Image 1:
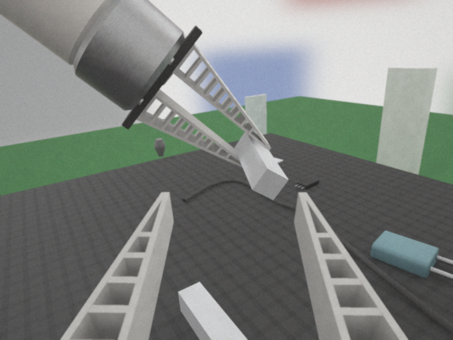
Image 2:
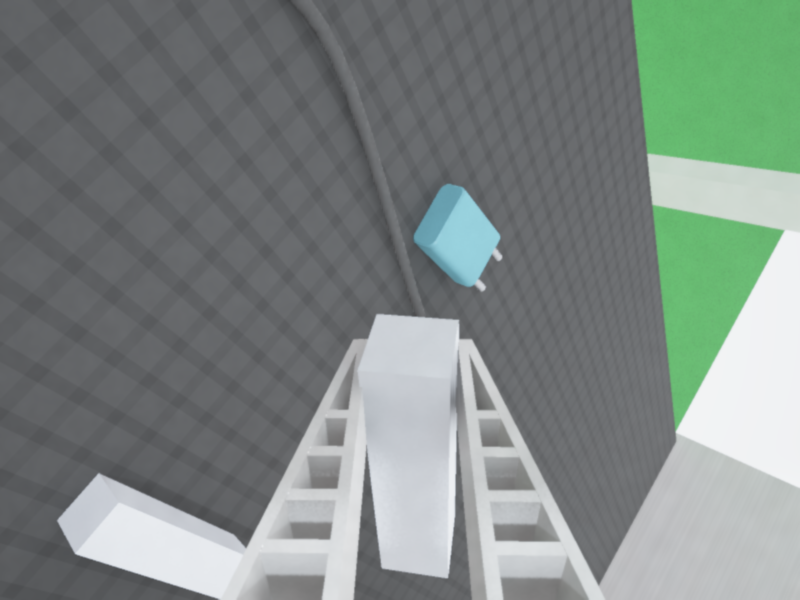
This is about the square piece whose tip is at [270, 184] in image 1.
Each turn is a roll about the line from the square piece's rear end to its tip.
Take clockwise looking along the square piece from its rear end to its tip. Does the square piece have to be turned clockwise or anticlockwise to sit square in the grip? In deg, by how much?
anticlockwise, 9°
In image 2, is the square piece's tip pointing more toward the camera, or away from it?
away
